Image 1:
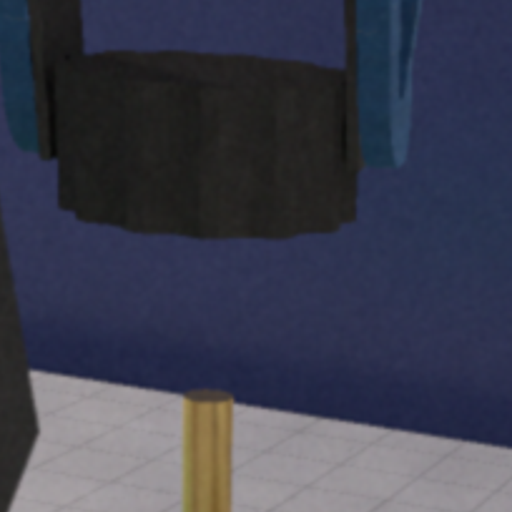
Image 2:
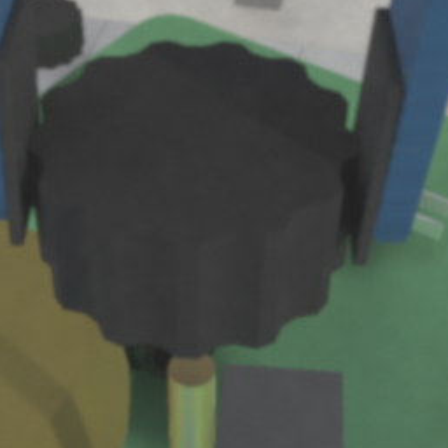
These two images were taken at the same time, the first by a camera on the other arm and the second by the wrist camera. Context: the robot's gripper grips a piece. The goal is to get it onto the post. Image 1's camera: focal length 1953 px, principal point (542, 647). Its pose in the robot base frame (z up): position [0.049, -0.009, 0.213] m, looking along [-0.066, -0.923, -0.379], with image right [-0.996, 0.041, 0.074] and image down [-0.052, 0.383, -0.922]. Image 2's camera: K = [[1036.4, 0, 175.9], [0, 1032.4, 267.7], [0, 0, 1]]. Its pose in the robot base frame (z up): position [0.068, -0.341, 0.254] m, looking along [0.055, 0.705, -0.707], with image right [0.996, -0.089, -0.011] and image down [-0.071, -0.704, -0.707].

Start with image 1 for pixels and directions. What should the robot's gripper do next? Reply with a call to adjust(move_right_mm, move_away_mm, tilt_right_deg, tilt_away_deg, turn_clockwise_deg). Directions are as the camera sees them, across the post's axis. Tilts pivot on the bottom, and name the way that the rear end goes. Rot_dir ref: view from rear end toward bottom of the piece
adjust(0.1, 0.0, 0, 0, 0)
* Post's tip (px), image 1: (208, 396)
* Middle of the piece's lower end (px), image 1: (209, 210)
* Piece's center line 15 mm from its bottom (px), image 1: (210, 84)
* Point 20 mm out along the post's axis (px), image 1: (209, 238)
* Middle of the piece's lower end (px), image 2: (192, 243)
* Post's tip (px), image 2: (191, 368)
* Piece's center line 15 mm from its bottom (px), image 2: (192, 144)
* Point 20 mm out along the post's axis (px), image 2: (191, 264)
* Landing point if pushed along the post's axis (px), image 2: (192, 368)
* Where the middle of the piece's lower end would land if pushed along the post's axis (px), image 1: (207, 396)
